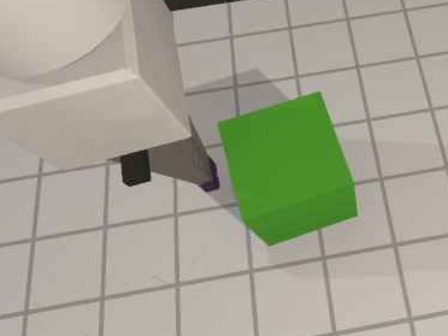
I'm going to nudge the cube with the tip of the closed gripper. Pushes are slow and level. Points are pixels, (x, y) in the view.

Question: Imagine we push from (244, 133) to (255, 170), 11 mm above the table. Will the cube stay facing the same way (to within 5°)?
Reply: No.
